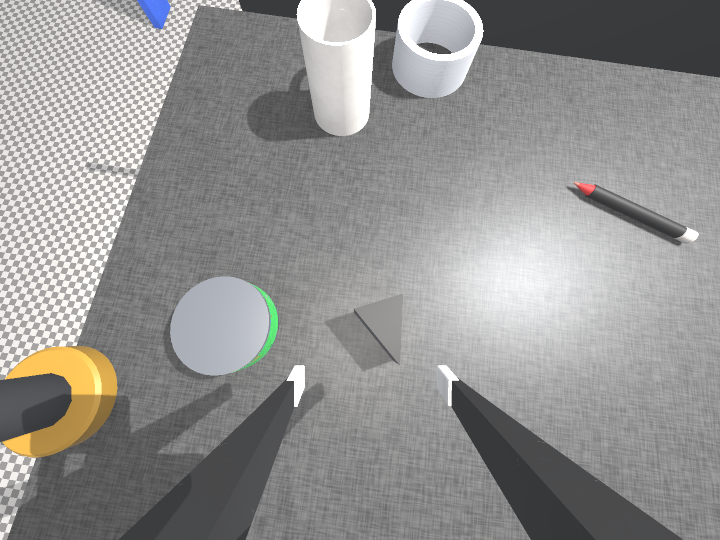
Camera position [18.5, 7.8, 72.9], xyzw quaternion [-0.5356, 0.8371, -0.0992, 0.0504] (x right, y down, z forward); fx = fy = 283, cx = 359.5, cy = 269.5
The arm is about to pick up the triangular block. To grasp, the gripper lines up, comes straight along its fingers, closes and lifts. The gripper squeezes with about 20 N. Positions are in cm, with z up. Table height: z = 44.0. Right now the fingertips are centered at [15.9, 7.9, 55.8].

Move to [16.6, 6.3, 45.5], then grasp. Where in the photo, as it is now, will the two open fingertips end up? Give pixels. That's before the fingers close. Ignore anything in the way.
[337, 345] and [417, 345]

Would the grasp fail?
No.
